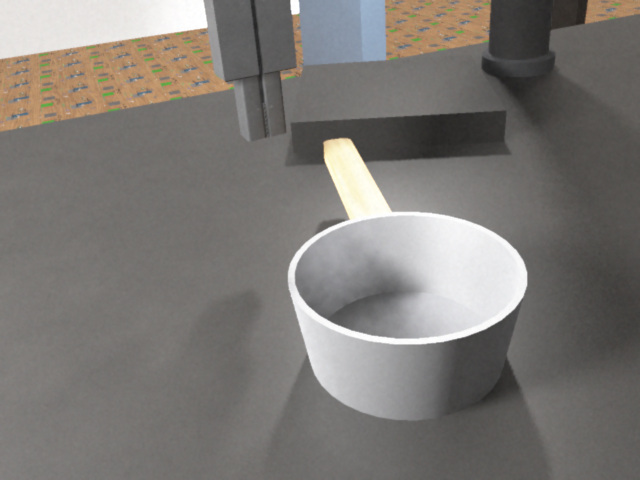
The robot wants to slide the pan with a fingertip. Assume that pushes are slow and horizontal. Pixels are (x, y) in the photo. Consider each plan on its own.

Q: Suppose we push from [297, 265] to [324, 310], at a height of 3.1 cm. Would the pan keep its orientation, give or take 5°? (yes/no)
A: no

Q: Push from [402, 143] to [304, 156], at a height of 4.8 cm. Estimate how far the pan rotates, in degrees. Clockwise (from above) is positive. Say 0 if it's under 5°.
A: -17
